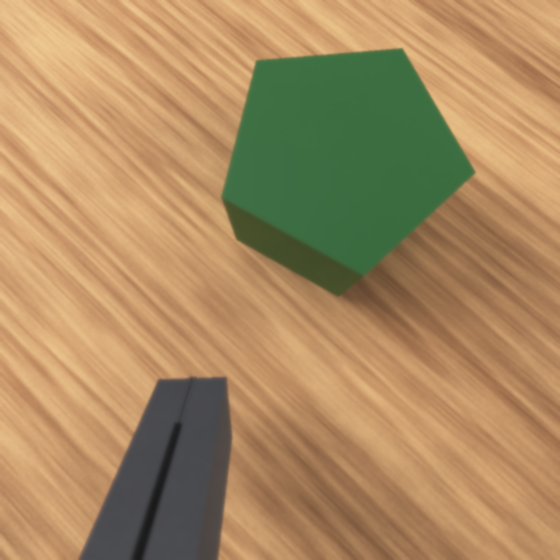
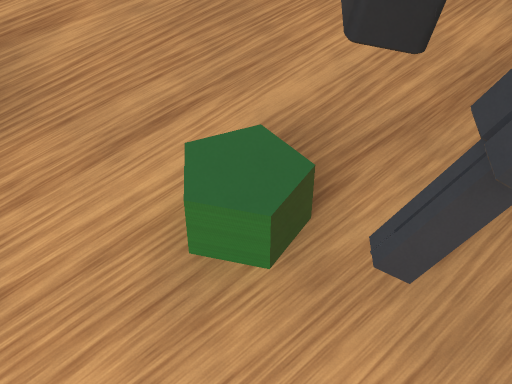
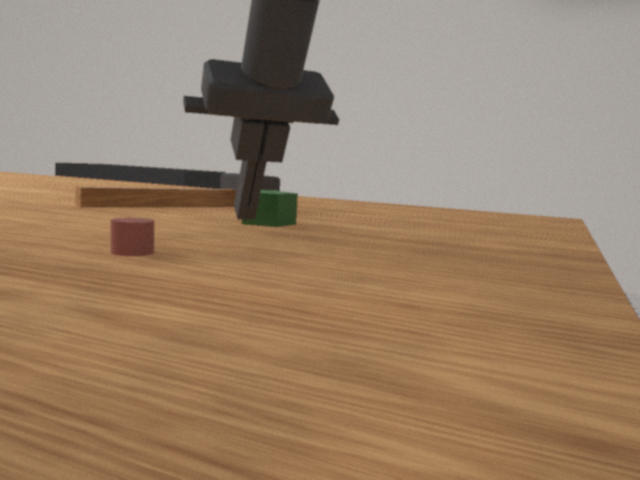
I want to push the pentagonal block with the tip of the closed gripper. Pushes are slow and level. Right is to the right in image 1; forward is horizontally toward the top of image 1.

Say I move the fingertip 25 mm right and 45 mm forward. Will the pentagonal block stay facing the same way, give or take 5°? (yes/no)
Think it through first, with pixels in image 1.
The push goes from (197, 407) to (300, 227).
In image 1, it goes mostly up.
The center of mass is at (333, 178).
The push's line passes through the center of mass.
Pushing up, through the center of mass, slides it with almost no turn.
Answer: yes
